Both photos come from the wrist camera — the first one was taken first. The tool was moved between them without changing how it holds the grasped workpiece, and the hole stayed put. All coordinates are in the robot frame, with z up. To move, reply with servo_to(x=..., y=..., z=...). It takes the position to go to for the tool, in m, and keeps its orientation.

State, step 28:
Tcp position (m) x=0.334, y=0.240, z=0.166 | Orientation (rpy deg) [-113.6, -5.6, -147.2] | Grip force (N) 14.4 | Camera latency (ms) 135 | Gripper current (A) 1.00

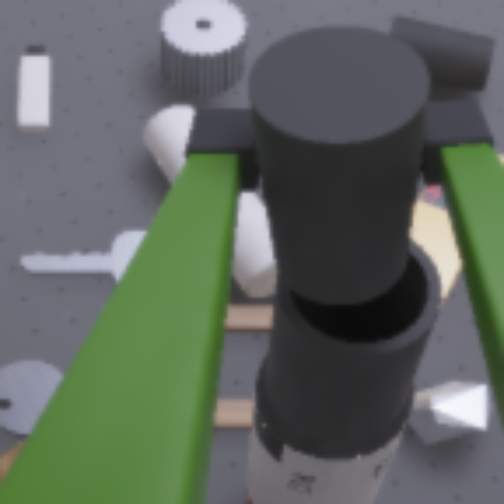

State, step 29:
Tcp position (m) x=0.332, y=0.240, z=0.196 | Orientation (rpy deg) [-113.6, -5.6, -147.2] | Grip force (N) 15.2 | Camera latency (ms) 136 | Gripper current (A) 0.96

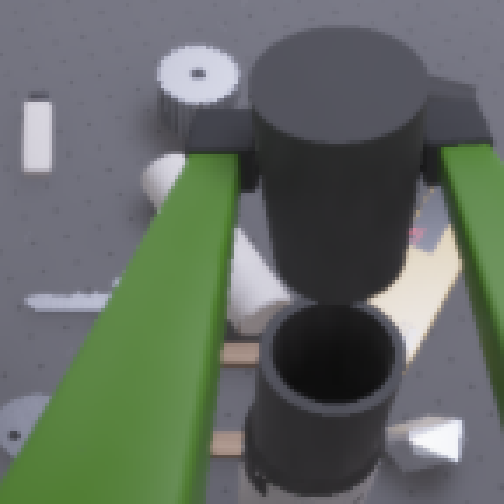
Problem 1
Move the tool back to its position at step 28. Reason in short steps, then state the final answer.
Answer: Now at x=0.332, y=0.240, z=0.196
Move by x=0.002, y=0.000, z=-0.030
x: 0.332 + 0.002 = 0.334
y: 0.240 + 0.000 = 0.240
z: 0.196 - 0.030 = 0.166
Answer: servo_to(x=0.334, y=0.240, z=0.166)

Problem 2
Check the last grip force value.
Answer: 15.2 N

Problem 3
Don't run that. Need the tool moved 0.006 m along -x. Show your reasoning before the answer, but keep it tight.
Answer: Now at x=0.332, y=0.240, z=0.196
Move by x=-0.006, y=0.000, z=0.000
x: 0.332 - 0.006 = 0.326
y: 0.240 + 0.000 = 0.240
z: 0.196 + 0.000 = 0.196
Answer: servo_to(x=0.326, y=0.240, z=0.196)
